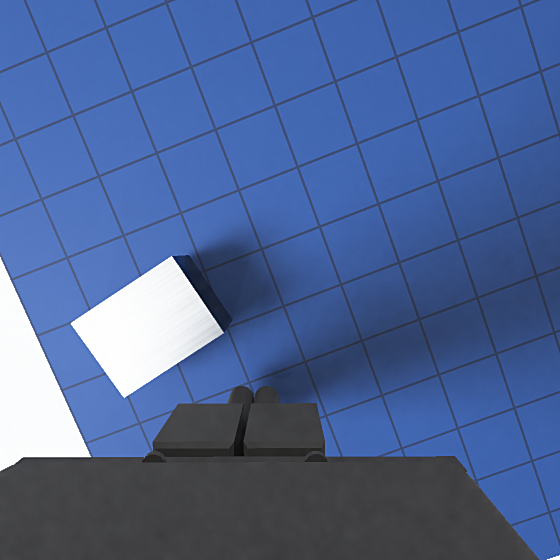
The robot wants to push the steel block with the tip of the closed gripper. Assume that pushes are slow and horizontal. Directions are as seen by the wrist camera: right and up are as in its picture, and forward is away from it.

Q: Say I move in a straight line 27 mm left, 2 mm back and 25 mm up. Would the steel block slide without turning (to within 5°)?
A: Yes
